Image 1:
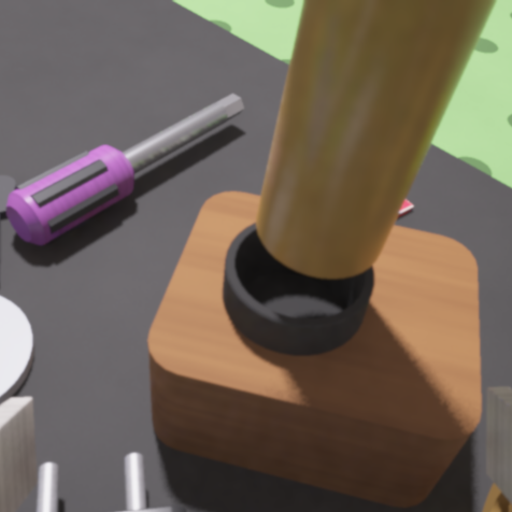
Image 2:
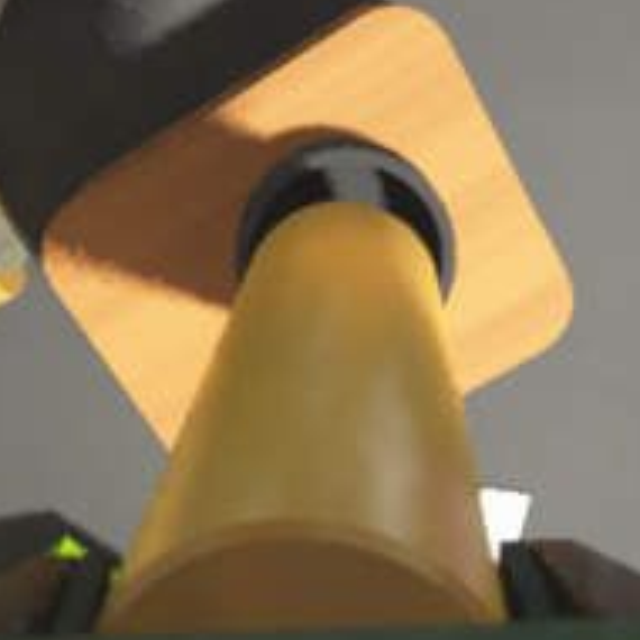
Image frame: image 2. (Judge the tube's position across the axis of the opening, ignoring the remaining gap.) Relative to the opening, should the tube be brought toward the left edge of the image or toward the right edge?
It should be brought toward the right edge.

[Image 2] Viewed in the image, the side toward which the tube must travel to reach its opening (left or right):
Right

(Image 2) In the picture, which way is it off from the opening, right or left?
left

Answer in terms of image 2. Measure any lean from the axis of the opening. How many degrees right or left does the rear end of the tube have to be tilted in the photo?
4° right.

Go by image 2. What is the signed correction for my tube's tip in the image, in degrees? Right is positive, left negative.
-4°

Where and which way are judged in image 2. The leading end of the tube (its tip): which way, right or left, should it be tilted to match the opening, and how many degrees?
Left, 4°

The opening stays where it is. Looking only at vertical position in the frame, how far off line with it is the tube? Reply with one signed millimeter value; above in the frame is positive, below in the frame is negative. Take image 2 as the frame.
-2.5 mm

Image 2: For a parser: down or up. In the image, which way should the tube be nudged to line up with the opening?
up
